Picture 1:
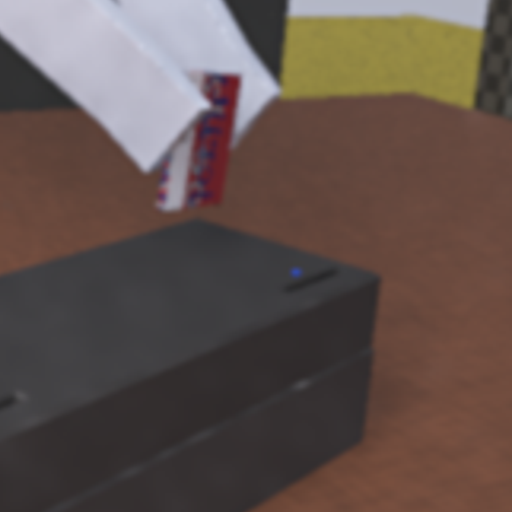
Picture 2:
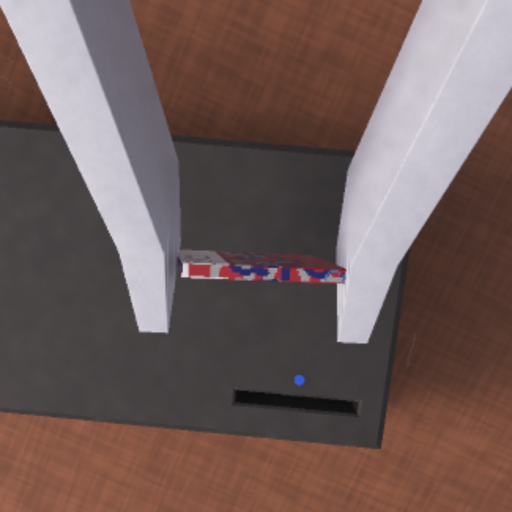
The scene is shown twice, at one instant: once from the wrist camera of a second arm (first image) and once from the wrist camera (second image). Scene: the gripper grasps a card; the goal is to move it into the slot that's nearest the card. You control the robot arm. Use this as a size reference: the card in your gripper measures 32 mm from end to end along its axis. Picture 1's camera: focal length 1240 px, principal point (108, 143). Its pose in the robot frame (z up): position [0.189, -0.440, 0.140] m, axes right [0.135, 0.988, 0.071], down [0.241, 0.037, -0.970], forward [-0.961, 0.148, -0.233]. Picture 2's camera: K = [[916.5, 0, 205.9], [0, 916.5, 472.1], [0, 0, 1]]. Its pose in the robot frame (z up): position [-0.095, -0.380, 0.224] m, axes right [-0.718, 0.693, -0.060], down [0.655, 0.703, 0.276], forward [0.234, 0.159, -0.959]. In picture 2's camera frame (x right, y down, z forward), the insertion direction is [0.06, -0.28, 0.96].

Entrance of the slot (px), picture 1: (312, 279)
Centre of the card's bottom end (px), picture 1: (190, 206)
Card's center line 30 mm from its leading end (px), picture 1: (210, 81)
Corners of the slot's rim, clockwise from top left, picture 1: (279, 289), (335, 266), (344, 269), (288, 292)
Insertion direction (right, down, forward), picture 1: [-0.07, 0.97, 0.23]
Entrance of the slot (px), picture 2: (296, 402)
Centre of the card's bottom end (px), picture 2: (243, 258)
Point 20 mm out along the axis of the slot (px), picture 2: (300, 425)
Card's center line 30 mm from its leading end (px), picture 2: (263, 272)
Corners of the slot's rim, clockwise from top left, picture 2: (235, 390), (359, 402), (357, 414), (234, 402)
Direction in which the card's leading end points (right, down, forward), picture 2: [-0.06, -0.29, 0.96]
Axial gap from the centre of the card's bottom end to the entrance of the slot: 13.1 mm
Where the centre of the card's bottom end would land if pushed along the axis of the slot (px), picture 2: (244, 254)
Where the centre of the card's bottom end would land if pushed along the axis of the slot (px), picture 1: (185, 259)
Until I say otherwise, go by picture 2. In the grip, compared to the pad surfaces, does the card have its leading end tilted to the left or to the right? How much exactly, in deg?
Left, 7°
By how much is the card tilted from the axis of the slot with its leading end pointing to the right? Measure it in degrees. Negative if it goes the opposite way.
-7
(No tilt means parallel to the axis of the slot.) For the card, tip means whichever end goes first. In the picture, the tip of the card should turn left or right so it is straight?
right
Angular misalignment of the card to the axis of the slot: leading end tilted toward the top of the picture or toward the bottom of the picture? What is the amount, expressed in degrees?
Up, 1°
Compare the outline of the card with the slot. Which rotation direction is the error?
Counterclockwise
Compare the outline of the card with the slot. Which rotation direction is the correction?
Clockwise
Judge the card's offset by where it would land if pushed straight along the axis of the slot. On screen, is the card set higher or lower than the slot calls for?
higher
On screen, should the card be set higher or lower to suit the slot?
lower
